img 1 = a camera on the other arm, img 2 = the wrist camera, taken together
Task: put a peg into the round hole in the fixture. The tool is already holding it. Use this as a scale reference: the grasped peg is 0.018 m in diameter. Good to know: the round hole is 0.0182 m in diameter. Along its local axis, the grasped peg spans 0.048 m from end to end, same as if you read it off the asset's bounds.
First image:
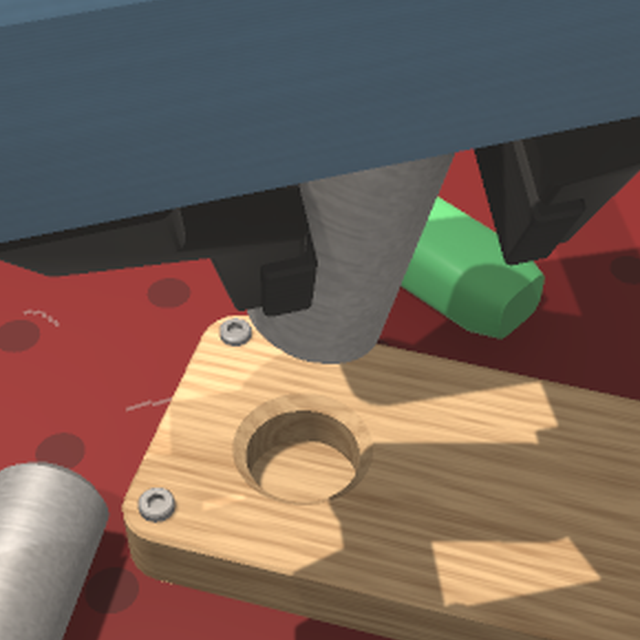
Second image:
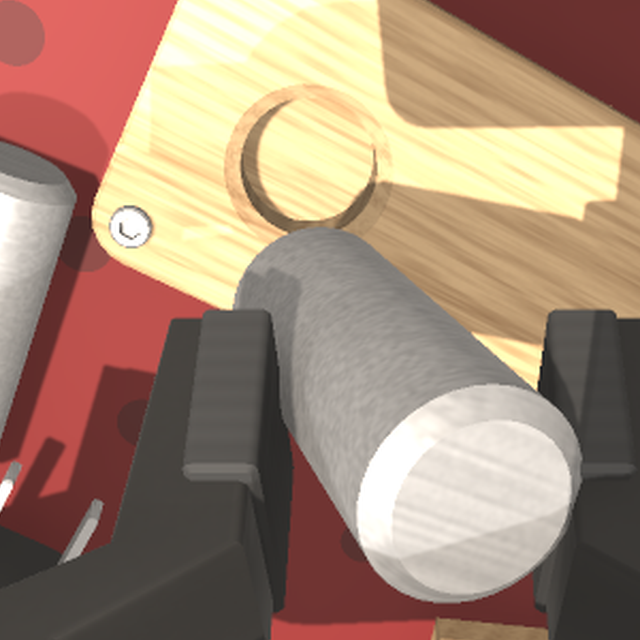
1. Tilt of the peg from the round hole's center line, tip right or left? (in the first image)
left
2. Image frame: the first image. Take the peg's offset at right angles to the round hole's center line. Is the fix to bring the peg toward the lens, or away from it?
Away from the lens, 6.4 mm.
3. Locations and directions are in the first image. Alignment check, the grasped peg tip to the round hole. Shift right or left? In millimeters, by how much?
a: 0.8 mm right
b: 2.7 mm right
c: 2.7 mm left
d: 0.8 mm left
d
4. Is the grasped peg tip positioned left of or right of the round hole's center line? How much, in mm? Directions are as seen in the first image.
0.8 mm right
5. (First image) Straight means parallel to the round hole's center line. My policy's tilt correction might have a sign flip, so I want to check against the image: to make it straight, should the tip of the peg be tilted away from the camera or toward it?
The tip should be tilted away from the camera.
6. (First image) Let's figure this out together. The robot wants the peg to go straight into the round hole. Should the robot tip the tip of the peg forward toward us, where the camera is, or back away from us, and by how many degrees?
Back away from us, 3.2 degrees.
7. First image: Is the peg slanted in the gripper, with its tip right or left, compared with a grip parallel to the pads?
left
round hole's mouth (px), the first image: (303, 447)
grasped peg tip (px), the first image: (310, 323)
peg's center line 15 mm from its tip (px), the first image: (340, 237)
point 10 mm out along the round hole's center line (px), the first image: (303, 406)
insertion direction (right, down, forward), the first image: [-0.05, 0.66, 0.75]
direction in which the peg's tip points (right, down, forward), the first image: [-0.29, 0.67, 0.68]
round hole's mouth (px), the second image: (309, 172)
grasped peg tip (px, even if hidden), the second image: (311, 305)
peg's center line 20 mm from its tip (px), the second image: (367, 372)
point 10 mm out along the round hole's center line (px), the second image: (310, 190)
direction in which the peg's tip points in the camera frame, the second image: [-0.33, -0.43, 0.84]
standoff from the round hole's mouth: 34.8 mm
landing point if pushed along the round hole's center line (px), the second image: (306, 220)
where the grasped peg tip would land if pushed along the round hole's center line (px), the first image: (308, 480)
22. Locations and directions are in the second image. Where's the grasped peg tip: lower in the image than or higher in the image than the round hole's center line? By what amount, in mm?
6.4 mm lower
